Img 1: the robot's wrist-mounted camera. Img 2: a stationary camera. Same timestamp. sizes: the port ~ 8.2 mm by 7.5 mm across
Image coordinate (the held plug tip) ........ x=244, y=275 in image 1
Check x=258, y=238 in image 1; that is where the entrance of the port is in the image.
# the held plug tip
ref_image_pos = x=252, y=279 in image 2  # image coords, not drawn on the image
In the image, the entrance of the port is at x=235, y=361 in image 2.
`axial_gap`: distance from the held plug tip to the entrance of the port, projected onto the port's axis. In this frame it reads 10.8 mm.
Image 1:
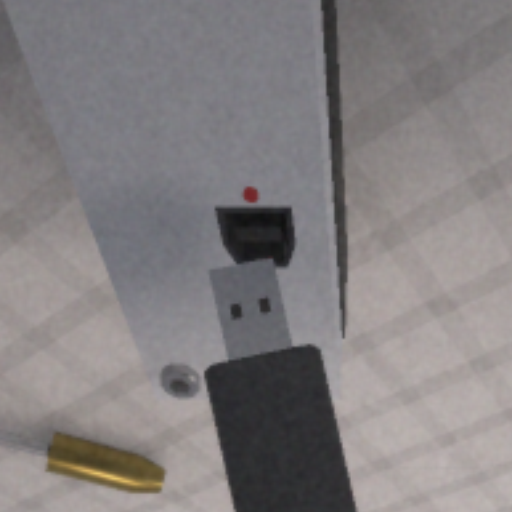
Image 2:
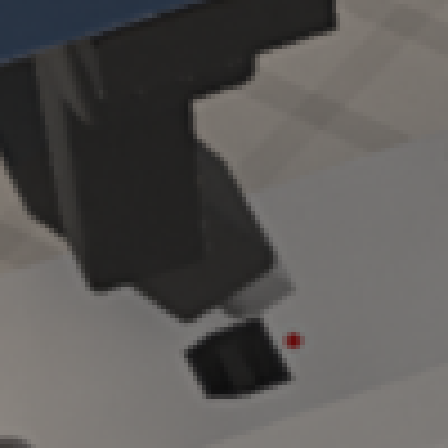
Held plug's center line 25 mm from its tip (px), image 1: x=287, y=469
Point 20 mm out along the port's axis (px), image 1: x=246, y=347
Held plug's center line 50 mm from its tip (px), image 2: x=27, y=105
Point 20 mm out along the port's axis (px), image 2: x=219, y=230
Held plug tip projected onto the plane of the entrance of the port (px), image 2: x=260, y=348
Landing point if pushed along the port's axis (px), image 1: x=250, y=218
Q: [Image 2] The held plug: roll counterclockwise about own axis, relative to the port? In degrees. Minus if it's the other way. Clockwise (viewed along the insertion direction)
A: 0.0
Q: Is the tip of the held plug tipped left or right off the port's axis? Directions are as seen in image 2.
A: Right
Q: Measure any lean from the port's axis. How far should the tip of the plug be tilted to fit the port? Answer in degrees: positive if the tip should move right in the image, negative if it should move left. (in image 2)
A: -21.3°
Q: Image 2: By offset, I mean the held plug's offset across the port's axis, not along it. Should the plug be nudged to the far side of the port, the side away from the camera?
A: No
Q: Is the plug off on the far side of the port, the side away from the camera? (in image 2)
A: Yes
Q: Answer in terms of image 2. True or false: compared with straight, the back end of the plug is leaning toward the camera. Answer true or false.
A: true
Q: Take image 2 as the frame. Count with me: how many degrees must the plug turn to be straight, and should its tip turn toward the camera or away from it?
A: 20.9 degrees, toward the camera.
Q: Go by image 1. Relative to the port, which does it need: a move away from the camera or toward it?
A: away
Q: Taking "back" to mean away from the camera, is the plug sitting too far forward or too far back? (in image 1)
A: too far forward
